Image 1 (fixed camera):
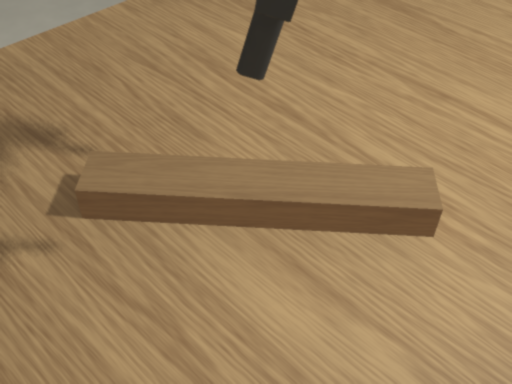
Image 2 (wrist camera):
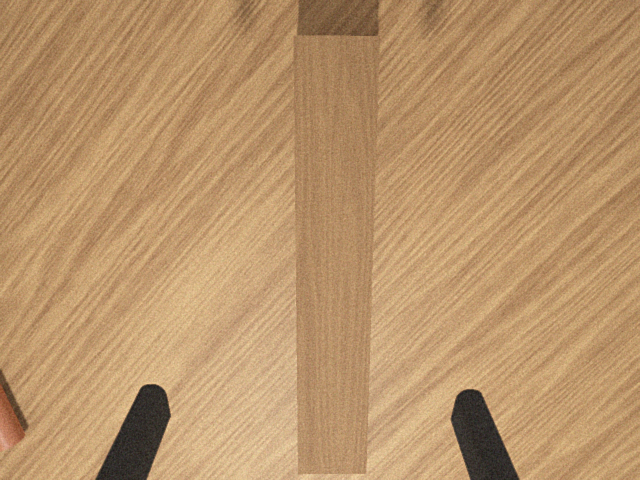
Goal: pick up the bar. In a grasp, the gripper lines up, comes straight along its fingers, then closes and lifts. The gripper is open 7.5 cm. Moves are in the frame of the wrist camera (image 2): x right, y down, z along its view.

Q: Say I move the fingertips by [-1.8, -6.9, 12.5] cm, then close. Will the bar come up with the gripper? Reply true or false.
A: false

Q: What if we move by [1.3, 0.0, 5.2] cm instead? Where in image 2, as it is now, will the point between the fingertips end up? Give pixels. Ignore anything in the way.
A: [348, 351]

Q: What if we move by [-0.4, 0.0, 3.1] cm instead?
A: [300, 367]
